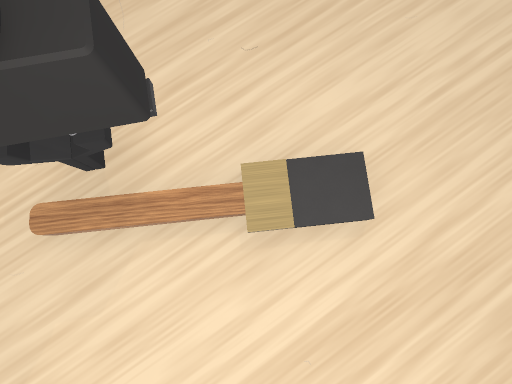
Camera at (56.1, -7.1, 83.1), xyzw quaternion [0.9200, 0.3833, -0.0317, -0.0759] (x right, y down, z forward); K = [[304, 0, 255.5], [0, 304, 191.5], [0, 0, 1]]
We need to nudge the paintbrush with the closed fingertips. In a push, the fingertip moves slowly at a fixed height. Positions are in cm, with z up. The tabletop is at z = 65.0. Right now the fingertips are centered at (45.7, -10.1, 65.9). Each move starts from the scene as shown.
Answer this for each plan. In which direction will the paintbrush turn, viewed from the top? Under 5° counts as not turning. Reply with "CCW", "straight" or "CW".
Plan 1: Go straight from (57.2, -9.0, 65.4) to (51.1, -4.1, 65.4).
CCW
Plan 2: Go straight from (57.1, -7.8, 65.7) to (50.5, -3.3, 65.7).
CCW
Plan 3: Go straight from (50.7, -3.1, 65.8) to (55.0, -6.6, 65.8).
CW
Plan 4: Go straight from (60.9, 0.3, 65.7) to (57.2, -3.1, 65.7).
straight
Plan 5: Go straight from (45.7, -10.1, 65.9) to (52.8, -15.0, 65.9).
CCW
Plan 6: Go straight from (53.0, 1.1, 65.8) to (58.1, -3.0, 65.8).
CW
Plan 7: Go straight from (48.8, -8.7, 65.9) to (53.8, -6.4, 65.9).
CCW
